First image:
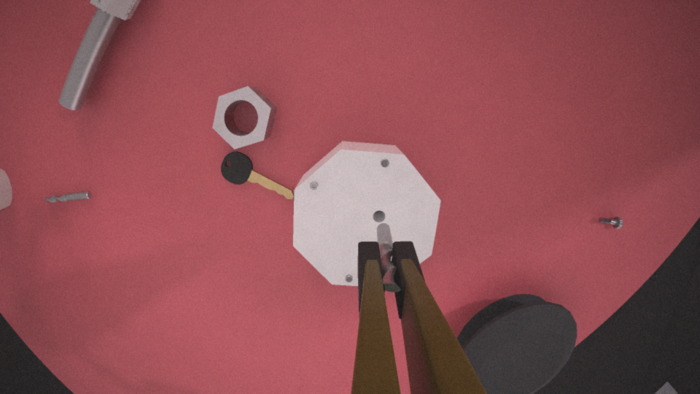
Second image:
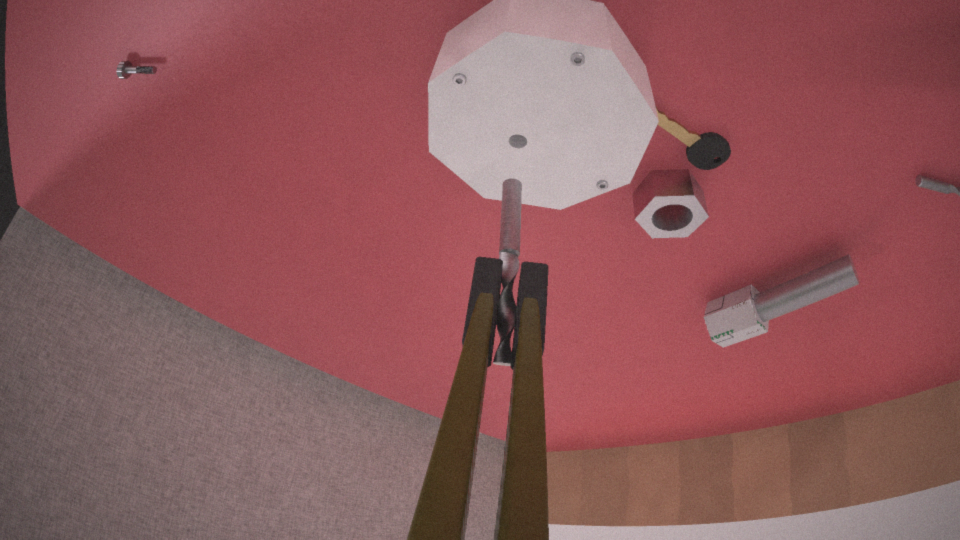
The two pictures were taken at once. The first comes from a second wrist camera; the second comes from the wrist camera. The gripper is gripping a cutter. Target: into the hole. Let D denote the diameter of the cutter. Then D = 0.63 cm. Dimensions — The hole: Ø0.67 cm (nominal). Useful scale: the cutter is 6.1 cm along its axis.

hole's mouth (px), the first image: (379, 216)
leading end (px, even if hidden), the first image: (383, 229)
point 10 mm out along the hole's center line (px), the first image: (380, 223)
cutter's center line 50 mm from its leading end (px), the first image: (388, 273)
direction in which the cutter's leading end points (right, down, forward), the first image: [0.06, -0.21, 0.98]
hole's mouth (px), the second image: (517, 141)
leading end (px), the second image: (512, 183)
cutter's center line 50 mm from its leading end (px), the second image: (505, 327)
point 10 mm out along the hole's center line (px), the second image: (515, 160)
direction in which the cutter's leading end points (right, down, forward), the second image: [0.07, -0.89, 0.45]
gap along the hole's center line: 19.7 mm
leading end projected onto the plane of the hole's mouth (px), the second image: (516, 142)
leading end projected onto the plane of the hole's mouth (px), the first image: (379, 215)
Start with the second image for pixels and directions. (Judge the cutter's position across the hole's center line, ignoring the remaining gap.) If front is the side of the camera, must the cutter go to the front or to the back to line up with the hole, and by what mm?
To the front, 0.8 mm.
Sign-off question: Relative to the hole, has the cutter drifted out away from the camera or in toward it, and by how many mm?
Out away from the camera, 0.8 mm
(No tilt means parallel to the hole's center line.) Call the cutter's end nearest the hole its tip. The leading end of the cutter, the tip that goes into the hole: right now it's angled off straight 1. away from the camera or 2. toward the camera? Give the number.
2
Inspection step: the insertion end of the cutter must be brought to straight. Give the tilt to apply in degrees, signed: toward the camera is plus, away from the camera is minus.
-5°
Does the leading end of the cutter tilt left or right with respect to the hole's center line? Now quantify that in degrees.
left, 3°
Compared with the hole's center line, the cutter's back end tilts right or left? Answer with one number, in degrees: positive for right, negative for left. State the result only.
+3
